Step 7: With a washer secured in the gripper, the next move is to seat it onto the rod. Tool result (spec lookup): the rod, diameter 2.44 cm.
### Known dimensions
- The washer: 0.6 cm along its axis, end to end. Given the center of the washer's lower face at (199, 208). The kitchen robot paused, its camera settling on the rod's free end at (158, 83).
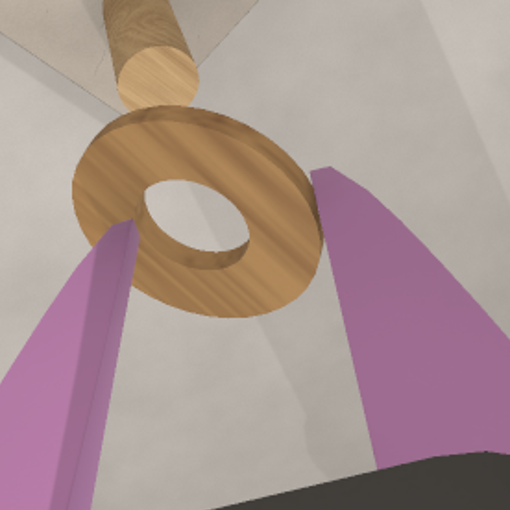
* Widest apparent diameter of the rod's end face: 82 px
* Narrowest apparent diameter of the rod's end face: 72 px
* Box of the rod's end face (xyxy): [117, 46, 198, 119]
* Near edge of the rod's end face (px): (147, 48)
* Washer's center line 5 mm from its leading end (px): (192, 223)
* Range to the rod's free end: 23.9 cm
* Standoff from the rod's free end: 55.7 mm
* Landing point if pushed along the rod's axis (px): (165, 99)
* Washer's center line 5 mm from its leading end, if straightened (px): (203, 221)
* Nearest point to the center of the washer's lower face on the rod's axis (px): (191, 190)

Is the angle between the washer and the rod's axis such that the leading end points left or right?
Right

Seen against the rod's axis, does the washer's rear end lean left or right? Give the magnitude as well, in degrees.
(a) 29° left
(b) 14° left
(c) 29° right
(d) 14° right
a

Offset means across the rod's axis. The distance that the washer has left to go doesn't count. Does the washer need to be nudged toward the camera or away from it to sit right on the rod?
Toward it

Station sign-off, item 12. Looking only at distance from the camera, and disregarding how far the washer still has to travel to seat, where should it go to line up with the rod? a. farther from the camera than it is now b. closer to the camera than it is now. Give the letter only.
b

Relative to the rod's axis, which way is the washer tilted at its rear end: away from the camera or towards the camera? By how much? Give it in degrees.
Away, 2°
